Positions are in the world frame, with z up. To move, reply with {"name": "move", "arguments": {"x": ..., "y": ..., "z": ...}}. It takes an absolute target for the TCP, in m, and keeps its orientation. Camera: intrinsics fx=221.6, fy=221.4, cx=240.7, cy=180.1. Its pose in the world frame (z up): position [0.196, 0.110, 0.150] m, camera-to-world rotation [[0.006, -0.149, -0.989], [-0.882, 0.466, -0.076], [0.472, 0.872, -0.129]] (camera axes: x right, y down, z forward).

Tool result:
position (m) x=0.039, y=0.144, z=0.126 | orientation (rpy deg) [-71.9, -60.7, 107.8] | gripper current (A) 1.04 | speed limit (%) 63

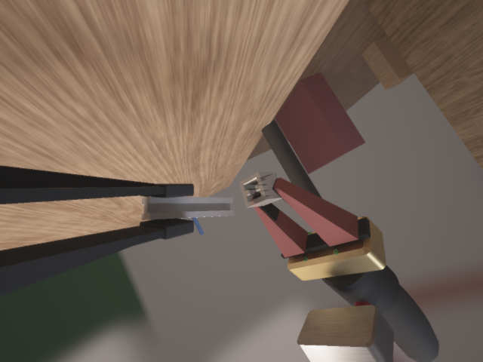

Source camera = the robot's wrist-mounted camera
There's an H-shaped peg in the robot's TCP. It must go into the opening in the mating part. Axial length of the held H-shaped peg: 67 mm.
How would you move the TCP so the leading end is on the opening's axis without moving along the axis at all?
{"name": "move", "arguments": {"x": 0.051, "y": 0.130, "z": 0.119}}

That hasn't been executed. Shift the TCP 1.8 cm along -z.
{"name": "move", "arguments": {"x": 0.039, "y": 0.144, "z": 0.108}}
